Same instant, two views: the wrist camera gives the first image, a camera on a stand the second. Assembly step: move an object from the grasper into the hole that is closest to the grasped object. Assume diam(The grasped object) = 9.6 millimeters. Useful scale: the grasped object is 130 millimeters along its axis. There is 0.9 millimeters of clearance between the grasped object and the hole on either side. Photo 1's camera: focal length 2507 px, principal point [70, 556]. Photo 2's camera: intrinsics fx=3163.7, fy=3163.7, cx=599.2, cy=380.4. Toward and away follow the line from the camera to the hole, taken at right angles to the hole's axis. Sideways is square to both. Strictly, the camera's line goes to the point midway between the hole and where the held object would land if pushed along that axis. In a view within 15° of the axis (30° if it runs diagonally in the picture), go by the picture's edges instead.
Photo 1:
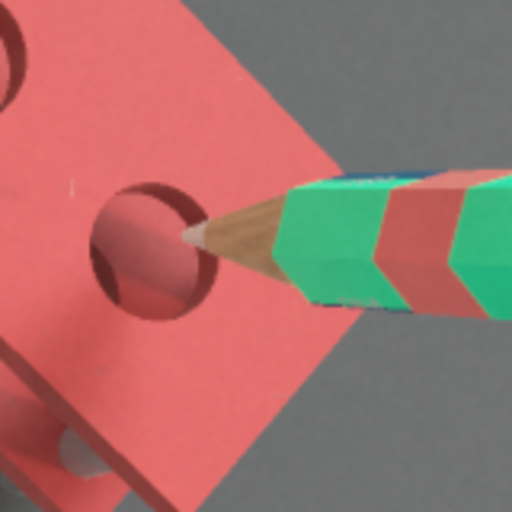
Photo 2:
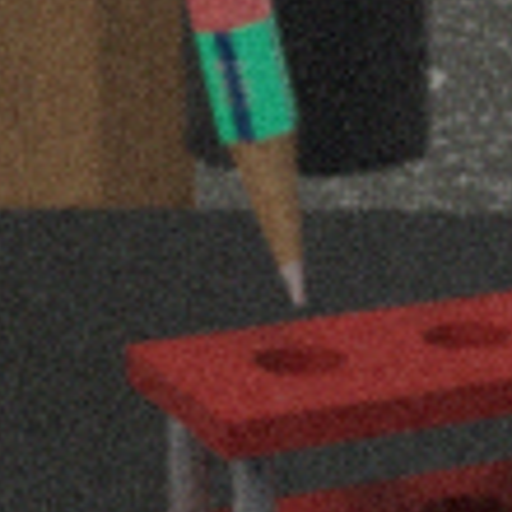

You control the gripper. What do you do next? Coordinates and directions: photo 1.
Swing the object's tail end 11.7° toward the top of the picture, pivoting on its leading end. Then push it straight in.
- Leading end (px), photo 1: [186, 235]
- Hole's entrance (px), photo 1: [155, 251]
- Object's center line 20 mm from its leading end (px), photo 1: [317, 238]
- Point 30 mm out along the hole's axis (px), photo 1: [315, 178]
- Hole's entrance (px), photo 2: [299, 360]
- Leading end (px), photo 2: [299, 303]
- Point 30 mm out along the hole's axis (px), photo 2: [295, 114]
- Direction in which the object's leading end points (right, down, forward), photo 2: [0.19, 0.92, 0.34]
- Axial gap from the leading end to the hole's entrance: 7.1 mm
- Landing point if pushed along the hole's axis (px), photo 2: [300, 360]
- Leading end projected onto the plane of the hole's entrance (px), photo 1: [153, 250]
